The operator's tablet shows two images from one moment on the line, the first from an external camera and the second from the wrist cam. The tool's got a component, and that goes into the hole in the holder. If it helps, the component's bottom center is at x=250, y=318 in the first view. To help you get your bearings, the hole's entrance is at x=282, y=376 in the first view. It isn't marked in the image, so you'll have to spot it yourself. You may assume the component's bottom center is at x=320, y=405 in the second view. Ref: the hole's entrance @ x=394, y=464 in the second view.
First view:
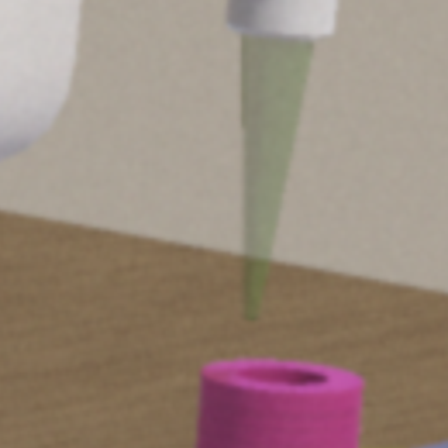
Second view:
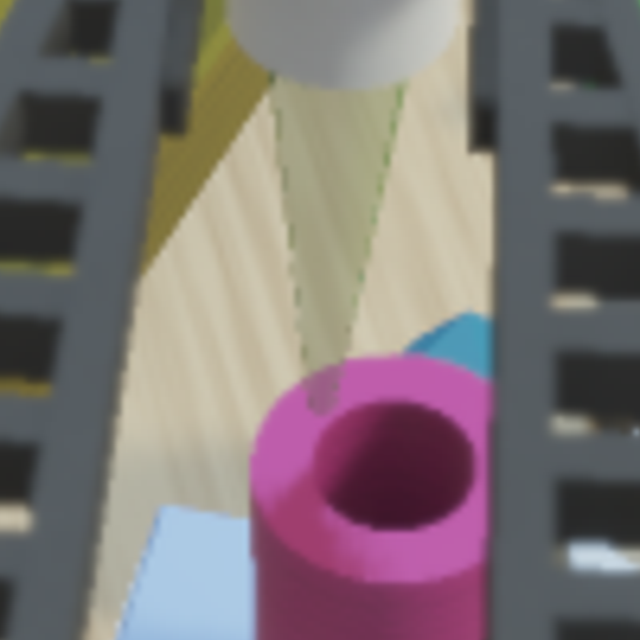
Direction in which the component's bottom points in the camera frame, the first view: [-0.11, 0.98, 0.14]
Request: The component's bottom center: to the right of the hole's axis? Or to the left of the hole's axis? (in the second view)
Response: Left
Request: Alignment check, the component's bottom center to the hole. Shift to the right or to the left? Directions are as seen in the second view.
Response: Right
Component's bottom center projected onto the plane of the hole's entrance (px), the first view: x=246, y=369
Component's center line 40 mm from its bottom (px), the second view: x=338, y=80
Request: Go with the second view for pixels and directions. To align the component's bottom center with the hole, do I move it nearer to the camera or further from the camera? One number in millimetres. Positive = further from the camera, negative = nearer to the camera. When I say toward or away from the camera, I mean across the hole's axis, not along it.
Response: 0
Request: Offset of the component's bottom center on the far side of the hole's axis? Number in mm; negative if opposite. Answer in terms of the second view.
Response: 0
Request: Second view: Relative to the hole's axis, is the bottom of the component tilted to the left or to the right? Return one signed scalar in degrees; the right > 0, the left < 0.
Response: -1
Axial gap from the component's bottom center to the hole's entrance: 8 mm
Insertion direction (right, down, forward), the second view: [0.05, 0.78, 0.62]
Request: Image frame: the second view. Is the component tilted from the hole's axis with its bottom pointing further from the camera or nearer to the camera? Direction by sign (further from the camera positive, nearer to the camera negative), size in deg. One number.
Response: 0
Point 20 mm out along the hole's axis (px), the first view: x=291, y=253
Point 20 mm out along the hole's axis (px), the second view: x=402, y=323
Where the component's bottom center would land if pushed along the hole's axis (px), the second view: x=319, y=462
